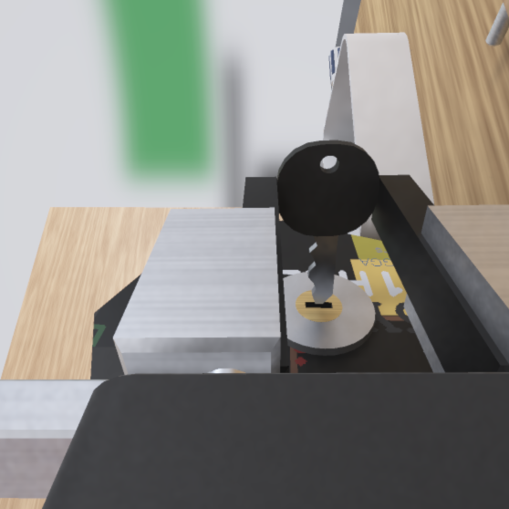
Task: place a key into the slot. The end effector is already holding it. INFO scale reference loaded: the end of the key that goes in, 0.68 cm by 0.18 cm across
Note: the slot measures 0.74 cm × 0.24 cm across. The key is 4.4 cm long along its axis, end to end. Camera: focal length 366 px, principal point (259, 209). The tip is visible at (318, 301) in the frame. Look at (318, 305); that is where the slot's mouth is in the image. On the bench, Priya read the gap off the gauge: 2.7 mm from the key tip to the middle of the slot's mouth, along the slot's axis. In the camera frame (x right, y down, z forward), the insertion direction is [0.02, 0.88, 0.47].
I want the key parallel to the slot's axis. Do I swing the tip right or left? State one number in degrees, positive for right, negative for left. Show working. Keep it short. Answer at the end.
Tip at (318, 301)
30 mm back along its center line: (325, 200)
If it were straight, that would be at (325, 200)
The difference has a component of 0.0 px left
At about 4.43 px/mm, that's 0.0 / 4.43 = 0.0 mm
Its back end leans asin(0.0 / 30) = 0° that way
So: 0
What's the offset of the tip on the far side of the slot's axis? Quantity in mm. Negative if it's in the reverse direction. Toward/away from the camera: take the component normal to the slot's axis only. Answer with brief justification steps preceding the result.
Tip at (318, 301), slot at (318, 305)
Gap along the axis ≈ 2.7 mm
Pushed straight in, it lands at (318, 309)
Its miss has a component of 4.0 px closer to the camera
Scale that way ≈ 2.54 px/mm
Offset = 4.0 / 2.54 = 1.6 mm
So: -1.6
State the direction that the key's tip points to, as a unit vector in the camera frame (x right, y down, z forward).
[0.02, 0.88, 0.47]
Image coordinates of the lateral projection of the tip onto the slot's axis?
(319, 297)
